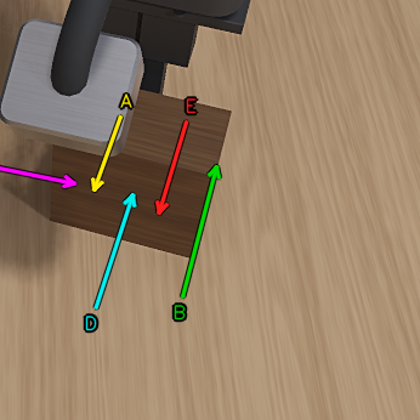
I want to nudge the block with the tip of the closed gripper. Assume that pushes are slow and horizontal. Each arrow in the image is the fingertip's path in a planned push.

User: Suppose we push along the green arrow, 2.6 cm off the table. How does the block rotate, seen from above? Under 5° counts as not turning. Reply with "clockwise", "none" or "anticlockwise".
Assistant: anticlockwise
